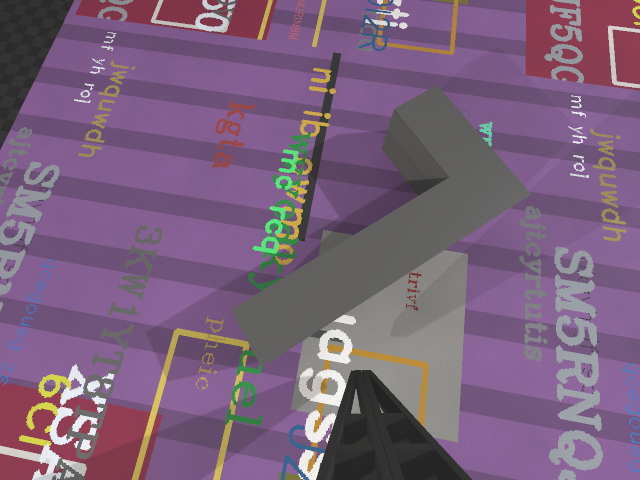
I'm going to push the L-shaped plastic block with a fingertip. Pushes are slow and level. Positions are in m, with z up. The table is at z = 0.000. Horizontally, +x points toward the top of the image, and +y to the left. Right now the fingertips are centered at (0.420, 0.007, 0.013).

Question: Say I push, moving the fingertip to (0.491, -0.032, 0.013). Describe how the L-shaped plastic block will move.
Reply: It slides, and turns counterclockwise by about 10° (seen from above).

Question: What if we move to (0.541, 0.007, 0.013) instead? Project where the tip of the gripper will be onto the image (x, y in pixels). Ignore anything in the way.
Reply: (352, 98)

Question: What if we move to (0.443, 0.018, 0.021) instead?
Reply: (331, 311)

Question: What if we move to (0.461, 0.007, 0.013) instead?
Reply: (357, 268)
